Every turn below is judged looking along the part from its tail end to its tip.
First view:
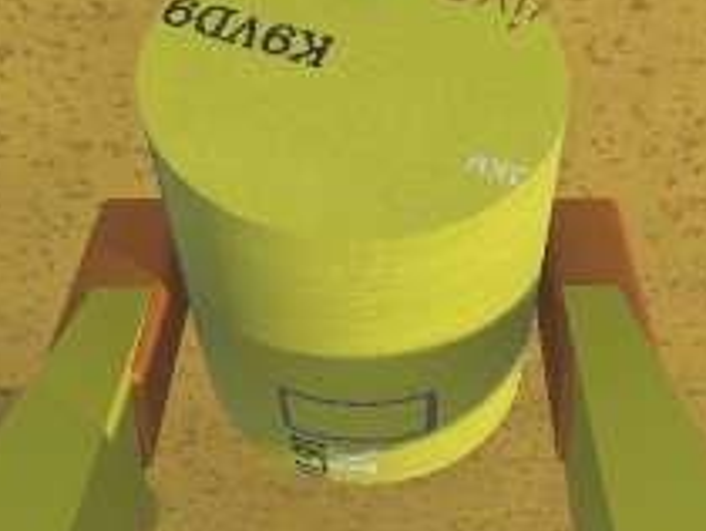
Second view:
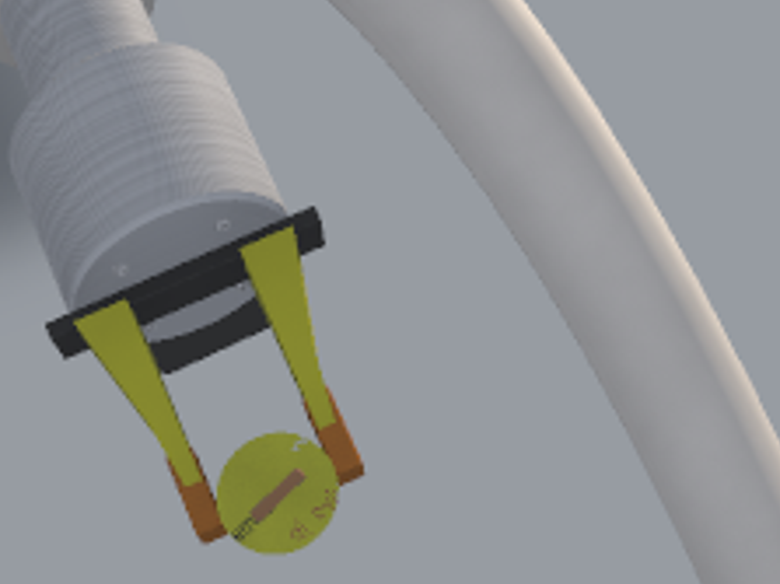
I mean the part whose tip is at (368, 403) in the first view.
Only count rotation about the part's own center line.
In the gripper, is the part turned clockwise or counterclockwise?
clockwise

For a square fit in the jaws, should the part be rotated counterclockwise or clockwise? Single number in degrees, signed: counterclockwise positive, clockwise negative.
20

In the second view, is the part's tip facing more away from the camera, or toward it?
toward
